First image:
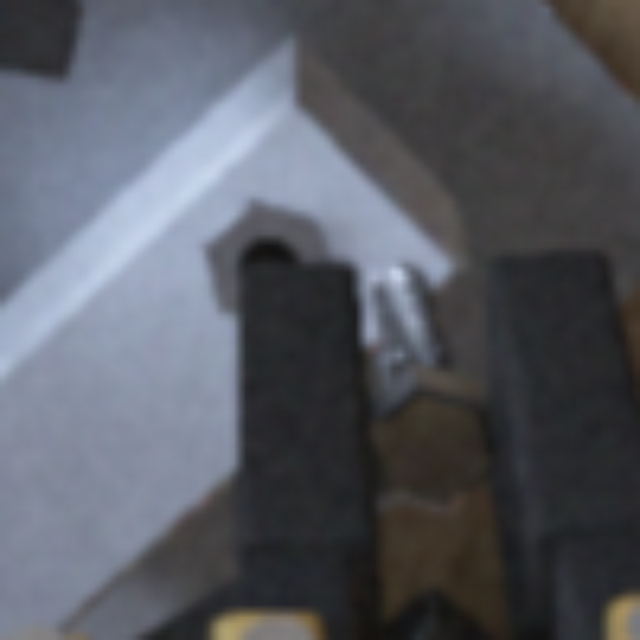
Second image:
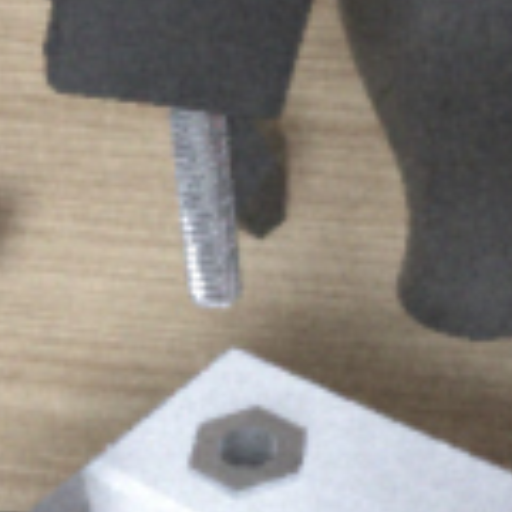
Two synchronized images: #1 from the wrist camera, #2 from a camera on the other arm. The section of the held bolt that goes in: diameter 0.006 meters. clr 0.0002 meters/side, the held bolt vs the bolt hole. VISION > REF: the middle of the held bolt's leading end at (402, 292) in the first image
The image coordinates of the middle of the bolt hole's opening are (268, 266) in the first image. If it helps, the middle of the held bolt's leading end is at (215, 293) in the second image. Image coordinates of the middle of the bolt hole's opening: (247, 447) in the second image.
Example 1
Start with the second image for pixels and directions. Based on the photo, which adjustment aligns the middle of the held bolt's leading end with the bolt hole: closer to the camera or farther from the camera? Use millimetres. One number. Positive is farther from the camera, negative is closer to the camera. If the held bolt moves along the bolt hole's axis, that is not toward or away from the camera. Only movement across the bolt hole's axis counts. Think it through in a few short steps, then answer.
The second image: tip at (215, 293), bolt hole at (247, 447)
The first image: tip at (402, 292), bolt hole at (268, 266)
Let g be the gap along the axis, d the offset away from the second image's camera, and s the offset to the right in the second image
s ≈ -1.6 mm
In the second image it looks 16.8 mm out along the axis: 0.74 g + 0.67 d = 16.8
In the first image it looks 12.6 mm across the axis (right is positive): 1.0 d - 0.03 s = 12.6
Solving: g = 11.3 mm, d = 12.6 mm
Answer: -12.6
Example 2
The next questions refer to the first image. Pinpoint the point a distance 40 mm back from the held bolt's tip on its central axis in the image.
(432, 451)
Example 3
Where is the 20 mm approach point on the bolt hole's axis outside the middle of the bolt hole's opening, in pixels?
(267, 332)
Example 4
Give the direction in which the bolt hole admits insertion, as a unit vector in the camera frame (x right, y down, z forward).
[-0.02, -0.19, 0.98]
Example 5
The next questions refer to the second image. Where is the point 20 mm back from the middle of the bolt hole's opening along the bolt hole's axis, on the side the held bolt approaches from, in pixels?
(231, 296)
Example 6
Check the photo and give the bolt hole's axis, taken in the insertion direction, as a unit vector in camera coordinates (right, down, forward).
[-0.01, 0.83, 0.56]
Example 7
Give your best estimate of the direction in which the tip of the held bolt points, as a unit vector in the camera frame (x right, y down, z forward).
[-0.01, 0.83, 0.55]
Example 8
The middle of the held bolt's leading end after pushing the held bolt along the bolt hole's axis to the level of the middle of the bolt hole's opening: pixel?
(224, 373)
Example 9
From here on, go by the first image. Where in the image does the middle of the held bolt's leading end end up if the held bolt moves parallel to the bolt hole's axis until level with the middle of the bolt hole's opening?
(396, 256)
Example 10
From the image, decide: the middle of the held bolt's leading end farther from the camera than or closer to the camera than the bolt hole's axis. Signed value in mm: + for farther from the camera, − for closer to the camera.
-0.1
